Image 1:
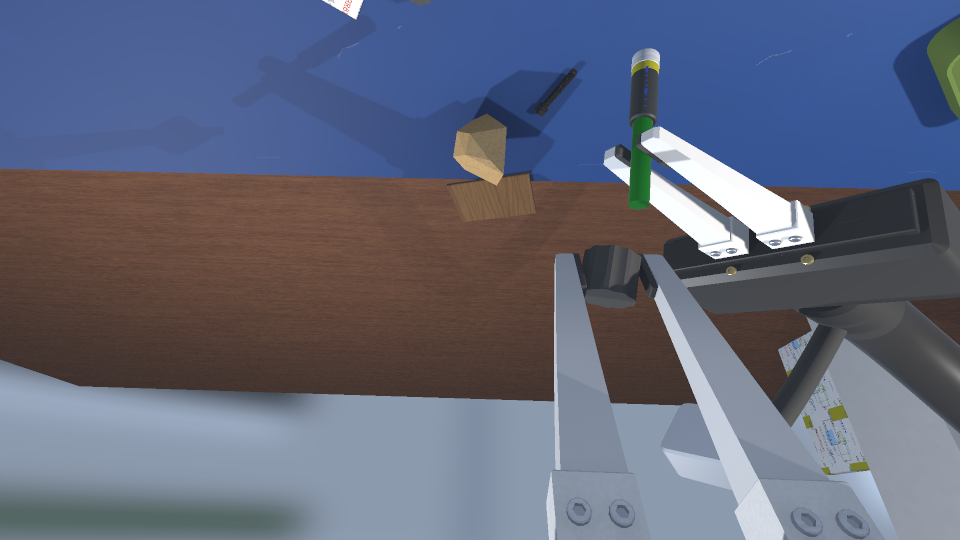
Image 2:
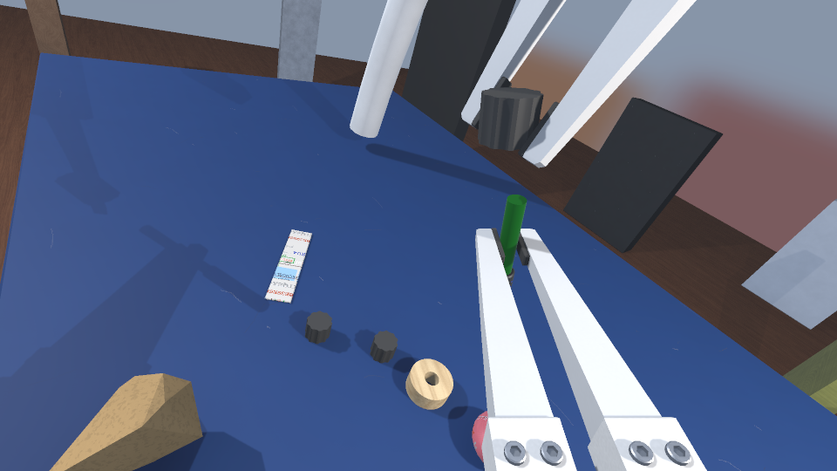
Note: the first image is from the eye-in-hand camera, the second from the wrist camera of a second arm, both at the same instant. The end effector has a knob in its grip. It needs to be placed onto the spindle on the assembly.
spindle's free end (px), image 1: (638, 204)
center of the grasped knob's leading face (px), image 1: (612, 256)
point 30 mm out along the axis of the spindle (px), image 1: (635, 279)
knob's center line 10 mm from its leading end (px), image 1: (608, 281)
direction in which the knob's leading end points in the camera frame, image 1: [0.24, -0.91, 0.33]
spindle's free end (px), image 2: (516, 199)
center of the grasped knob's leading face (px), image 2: (505, 141)
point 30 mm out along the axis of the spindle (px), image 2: (532, 124)
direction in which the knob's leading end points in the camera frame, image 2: [0.01, 0.85, 0.52]
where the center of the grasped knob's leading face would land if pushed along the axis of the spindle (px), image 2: (497, 192)
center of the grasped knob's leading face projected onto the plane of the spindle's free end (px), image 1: (615, 204)
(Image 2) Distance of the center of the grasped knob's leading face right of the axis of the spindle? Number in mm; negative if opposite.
-7.8
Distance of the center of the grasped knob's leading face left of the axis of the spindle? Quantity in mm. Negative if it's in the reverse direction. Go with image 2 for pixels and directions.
7.8
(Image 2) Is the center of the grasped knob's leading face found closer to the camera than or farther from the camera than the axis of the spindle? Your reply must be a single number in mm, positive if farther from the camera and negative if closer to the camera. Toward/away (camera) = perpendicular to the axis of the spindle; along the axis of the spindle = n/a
3.2
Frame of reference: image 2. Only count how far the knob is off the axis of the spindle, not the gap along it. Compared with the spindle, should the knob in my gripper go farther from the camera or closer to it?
It should go closer to the camera.
